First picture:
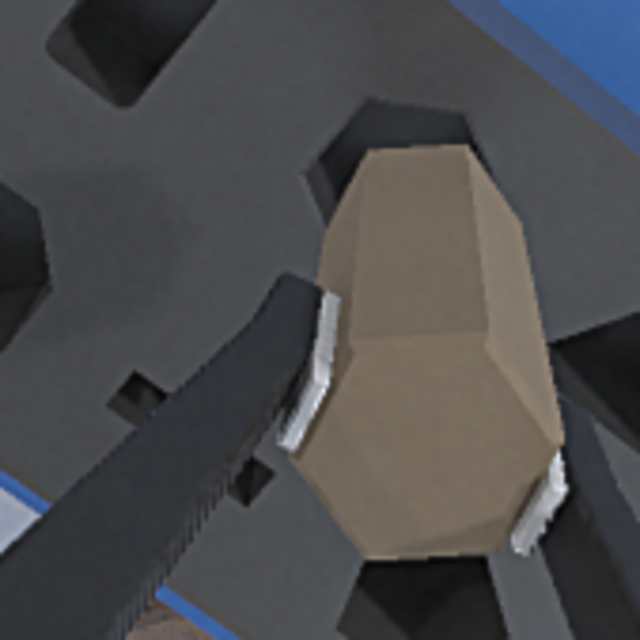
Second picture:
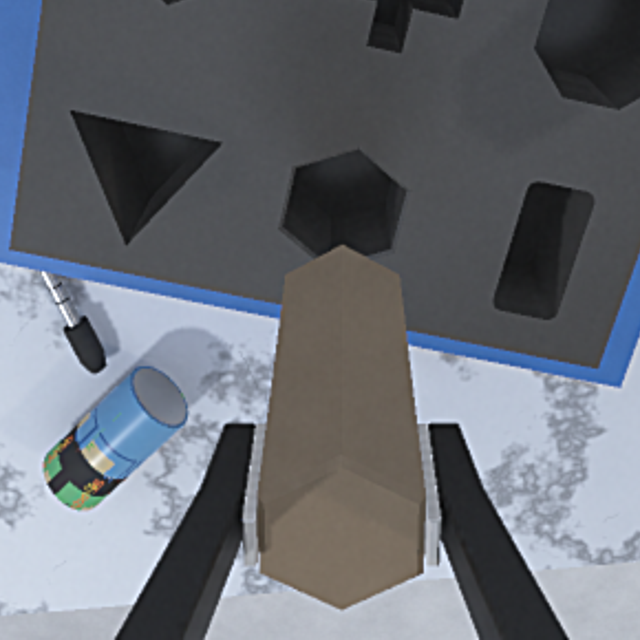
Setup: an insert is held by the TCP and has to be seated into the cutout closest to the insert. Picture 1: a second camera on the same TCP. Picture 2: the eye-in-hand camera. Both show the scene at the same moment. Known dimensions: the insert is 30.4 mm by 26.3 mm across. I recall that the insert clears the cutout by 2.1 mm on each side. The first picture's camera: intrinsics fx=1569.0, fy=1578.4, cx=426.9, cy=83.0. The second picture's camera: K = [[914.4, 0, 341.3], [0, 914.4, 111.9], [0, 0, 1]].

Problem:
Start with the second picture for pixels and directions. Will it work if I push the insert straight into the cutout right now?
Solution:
Not yet. Twist the insert 13° clockwise, as seen from its rear end. Move the insert 7.3 mm closer to the camera. Then push it straight in.
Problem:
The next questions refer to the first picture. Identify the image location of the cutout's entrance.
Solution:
(401, 191)
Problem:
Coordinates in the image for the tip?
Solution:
(422, 227)
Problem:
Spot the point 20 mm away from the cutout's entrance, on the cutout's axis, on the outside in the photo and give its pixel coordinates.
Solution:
(400, 229)
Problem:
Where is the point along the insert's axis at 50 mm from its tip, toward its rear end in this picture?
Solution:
(424, 360)
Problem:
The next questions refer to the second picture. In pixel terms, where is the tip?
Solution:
(342, 301)
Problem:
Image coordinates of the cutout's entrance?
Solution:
(344, 210)
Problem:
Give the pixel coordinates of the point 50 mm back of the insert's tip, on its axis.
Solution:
(341, 439)
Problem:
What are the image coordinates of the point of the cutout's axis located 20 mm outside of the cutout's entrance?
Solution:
(344, 242)
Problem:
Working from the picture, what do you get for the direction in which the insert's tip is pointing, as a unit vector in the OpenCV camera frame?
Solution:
[0.00, -0.31, 0.95]
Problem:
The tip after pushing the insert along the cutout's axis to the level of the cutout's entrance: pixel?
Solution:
(342, 235)
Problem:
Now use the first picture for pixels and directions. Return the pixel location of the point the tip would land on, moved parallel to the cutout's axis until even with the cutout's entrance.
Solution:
(422, 157)
